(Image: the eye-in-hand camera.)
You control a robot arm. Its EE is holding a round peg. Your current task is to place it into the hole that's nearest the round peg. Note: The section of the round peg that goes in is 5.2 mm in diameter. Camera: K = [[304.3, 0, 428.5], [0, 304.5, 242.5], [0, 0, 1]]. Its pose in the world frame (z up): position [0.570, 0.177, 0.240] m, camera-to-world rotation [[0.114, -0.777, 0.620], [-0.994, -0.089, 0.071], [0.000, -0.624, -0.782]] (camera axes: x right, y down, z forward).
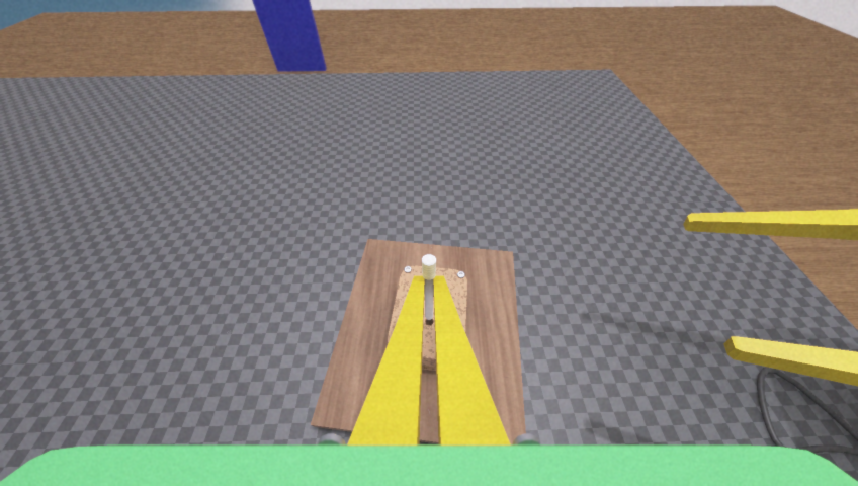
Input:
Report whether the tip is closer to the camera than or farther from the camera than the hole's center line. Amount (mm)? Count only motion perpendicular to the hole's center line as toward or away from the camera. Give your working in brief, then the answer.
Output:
Tip at [429, 316], hole at [429, 321]
Gap along the axis ≈ 14.8 mm
Pushed straight in, it lands at [429, 325]
Its miss has a component of 3.9 px closer to the camera
Scale that way ≈ 1.33 px/mm
Offset = 3.9 / 1.33 = 2.9 mm
=> closer, 2.9 mm
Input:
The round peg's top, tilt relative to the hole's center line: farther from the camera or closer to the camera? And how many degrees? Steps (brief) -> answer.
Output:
If it were straight, the round peg would be seen about 25° from end-on
It's seen about 29° from end-on
Its top leans 29 - 25 = 4° farther from the camera, so its tip points closer to the camera
=> farther, 4 degrees
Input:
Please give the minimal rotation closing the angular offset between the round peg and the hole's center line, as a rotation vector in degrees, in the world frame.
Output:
[0, -4, 0]
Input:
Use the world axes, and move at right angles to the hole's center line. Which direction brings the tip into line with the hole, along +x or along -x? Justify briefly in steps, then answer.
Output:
Move right ≈ 0.2 mm, along [0.11, -0.99, 0.00]
Move farther from the camera ≈ 2.9 mm, along [0.99, 0.11, 0.00]
x: 0.2 × 0.11 + 2.9 × 0.99 = 2.9 mm
=> +x
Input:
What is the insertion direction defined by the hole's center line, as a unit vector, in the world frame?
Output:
[0.00, 0.00, -1.00]
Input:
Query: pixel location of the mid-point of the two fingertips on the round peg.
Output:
[429, 281]
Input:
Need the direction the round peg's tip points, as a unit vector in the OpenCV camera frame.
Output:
[0.00, 0.67, 0.74]
